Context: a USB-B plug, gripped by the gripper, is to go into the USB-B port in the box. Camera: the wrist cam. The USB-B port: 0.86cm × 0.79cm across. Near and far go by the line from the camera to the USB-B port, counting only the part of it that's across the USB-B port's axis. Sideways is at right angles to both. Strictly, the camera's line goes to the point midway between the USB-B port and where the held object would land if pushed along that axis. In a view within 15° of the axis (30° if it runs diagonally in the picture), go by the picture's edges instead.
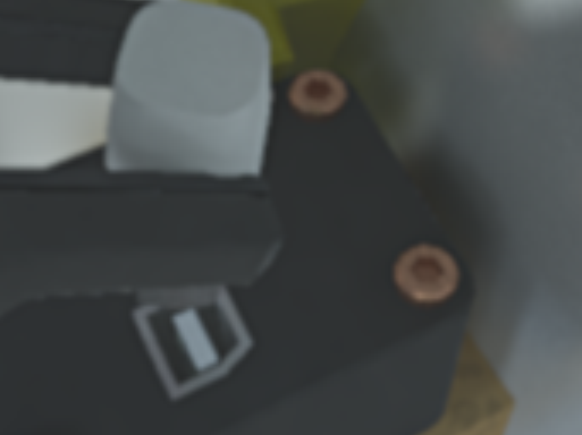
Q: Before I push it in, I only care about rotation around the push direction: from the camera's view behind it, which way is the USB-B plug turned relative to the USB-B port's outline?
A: Clockwise
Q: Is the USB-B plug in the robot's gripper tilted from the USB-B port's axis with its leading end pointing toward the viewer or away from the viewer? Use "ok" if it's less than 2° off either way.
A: Away
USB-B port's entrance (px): [194, 334]
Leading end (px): [183, 269]
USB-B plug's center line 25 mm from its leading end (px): [190, 96]
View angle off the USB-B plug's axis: 27°
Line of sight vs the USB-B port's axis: 30°
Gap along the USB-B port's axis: 11.3 mm
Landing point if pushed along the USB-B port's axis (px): [195, 334]
